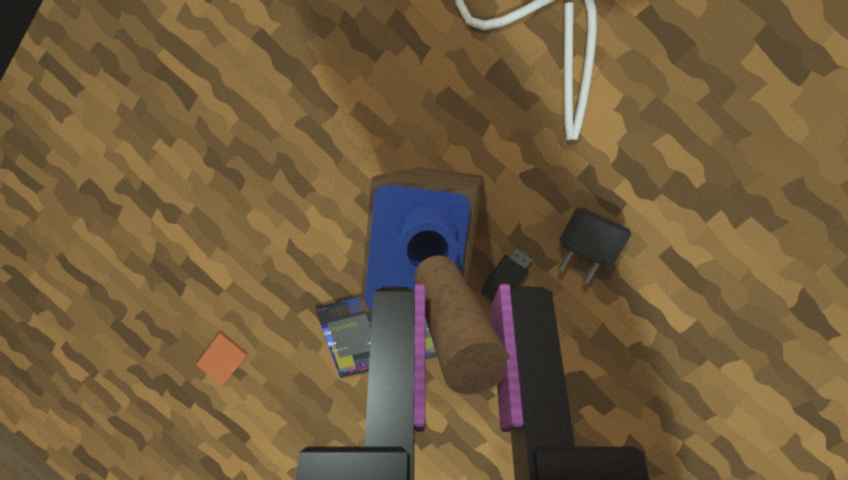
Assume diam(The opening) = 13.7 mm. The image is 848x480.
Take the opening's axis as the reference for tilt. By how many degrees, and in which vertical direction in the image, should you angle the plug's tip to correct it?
16° down

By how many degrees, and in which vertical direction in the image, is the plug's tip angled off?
16° up

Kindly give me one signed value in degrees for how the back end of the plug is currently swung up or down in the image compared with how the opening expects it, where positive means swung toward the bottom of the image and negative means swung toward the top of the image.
+16°

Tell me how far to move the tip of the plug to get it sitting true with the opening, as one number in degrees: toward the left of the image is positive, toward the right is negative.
-12°

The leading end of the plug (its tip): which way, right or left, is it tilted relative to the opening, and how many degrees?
Left, 12°

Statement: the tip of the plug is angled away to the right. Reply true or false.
false

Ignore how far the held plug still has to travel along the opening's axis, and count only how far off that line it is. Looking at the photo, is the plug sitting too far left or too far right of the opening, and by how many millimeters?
Too far right, 1.9 mm

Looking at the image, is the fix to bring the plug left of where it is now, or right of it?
The fix is to bring it left.
